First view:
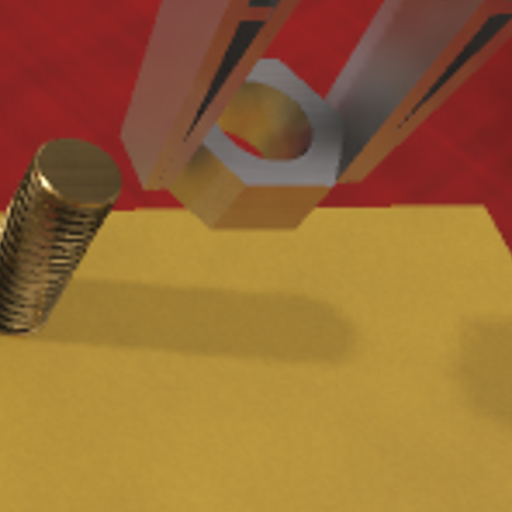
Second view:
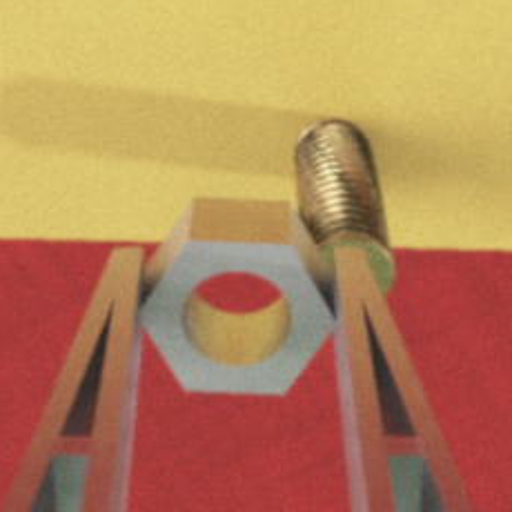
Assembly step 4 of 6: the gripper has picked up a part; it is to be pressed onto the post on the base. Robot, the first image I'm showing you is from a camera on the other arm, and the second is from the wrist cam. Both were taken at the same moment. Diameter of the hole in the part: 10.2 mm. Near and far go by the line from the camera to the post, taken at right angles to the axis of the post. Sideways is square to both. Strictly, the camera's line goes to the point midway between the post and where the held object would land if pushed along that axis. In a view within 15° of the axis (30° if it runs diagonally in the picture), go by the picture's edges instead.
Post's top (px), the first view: (79, 170)
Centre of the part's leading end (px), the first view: (225, 168)
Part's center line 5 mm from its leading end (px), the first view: (247, 140)
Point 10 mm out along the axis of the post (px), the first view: (111, 111)
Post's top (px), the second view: (349, 276)
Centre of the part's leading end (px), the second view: (239, 269)
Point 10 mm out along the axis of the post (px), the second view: (357, 337)
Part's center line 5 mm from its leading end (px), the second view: (237, 298)
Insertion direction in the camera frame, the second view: [0.00, -0.38, 0.92]
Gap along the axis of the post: 7 mm
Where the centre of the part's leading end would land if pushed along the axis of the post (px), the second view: (239, 229)
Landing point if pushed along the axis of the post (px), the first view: (199, 208)
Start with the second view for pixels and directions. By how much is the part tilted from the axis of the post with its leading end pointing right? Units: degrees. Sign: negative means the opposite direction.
1
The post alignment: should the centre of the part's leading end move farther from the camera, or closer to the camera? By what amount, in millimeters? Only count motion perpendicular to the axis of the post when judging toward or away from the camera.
7 mm farther
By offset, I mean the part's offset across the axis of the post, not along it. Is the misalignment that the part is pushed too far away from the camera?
No
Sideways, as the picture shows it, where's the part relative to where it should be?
Too far left
